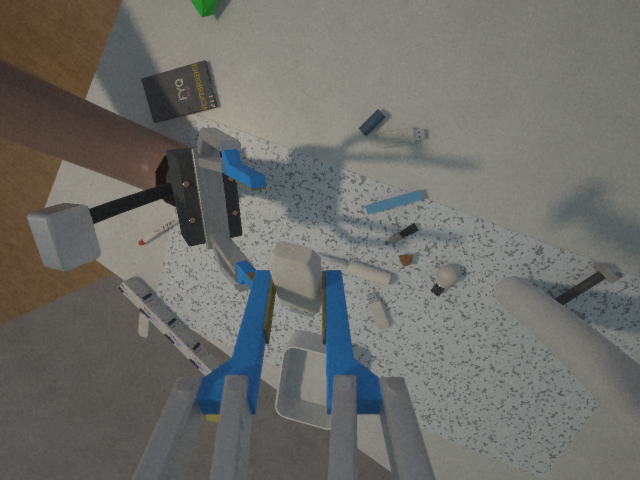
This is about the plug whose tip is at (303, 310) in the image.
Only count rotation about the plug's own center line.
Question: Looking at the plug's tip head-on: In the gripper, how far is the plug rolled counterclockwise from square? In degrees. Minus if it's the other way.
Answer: 16.7
